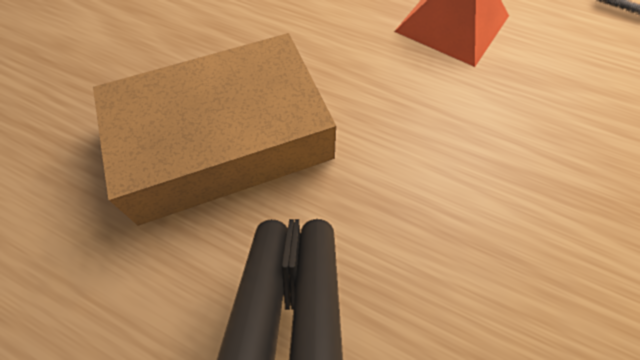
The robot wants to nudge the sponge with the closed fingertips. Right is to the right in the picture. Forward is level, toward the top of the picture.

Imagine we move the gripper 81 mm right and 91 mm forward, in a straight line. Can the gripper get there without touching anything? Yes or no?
Yes

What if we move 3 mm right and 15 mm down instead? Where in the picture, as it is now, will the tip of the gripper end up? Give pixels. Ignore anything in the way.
[305, 251]

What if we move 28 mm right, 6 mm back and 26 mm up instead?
[380, 228]

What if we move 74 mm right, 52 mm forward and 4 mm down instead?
[466, 128]
